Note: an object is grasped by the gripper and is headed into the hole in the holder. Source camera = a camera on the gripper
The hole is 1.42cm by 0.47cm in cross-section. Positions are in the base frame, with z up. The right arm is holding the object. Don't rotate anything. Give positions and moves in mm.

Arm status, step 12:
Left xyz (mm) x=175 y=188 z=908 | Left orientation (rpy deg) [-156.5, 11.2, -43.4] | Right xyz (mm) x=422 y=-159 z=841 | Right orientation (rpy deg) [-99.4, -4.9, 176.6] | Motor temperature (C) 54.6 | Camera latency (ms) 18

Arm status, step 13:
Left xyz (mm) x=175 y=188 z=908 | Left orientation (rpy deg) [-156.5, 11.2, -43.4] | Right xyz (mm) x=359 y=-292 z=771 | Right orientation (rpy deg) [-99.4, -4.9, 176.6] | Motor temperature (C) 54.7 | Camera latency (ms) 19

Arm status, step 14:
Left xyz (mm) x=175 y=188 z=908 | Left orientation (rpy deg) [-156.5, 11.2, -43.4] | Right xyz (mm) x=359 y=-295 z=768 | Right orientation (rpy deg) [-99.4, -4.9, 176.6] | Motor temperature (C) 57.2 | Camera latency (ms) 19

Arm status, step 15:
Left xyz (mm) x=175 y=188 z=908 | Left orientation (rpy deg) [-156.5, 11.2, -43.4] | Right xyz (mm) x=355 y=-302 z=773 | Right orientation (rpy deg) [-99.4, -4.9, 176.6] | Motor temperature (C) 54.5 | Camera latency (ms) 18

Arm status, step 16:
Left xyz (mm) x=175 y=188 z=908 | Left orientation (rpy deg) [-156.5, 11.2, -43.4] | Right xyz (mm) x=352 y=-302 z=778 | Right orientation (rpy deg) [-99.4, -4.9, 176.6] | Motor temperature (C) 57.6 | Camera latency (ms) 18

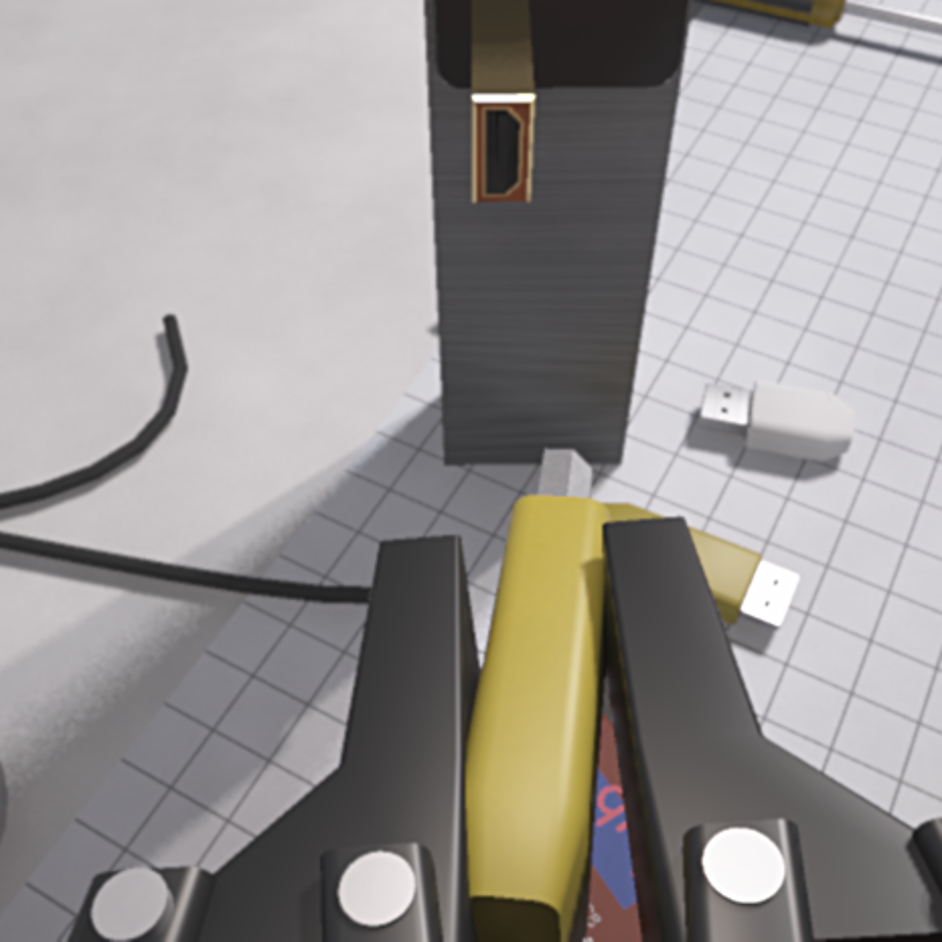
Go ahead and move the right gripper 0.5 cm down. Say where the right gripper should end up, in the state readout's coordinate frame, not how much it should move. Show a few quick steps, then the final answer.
Now at x=352 y=-302 z=778
Move by x=0 y=0 z=-5
x: 352 + 0 = 352
y: -302 + 0 = -302
z: 778 - 5 = 773
Answer: x=352 y=-302 z=773
